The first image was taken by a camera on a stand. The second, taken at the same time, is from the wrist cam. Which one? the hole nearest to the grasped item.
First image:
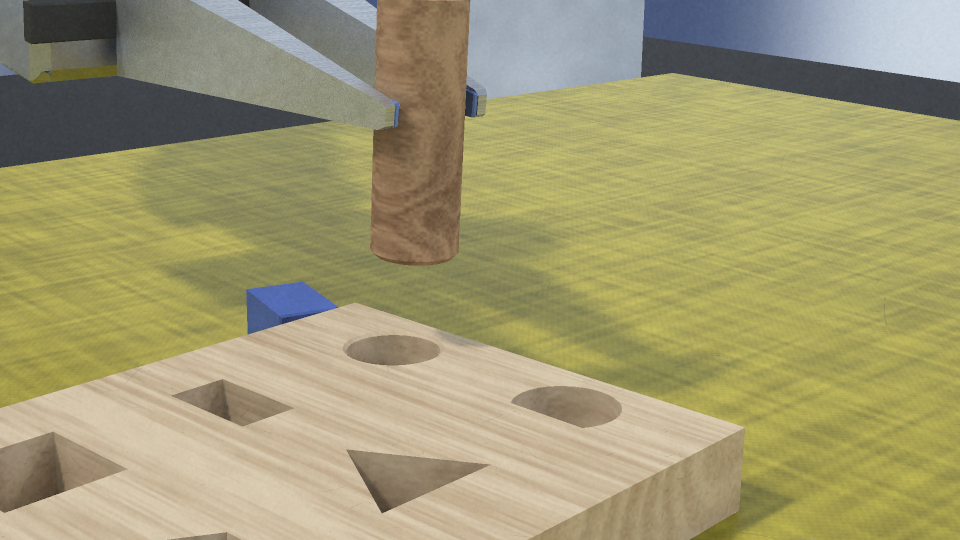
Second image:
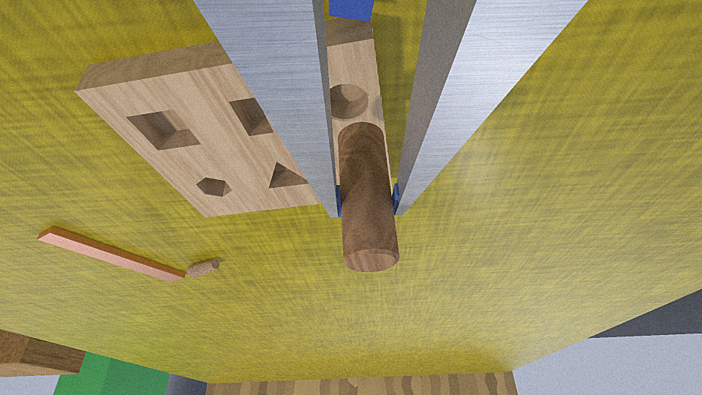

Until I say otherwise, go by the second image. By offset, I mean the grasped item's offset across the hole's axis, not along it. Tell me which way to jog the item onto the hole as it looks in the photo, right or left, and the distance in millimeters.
Left, 6.8 millimeters
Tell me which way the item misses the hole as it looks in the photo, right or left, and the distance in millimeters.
Right, 6.8 millimeters
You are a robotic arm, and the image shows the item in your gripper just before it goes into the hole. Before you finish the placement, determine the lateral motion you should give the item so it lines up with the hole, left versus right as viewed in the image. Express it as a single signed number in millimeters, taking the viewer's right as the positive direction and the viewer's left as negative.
-6.8 mm
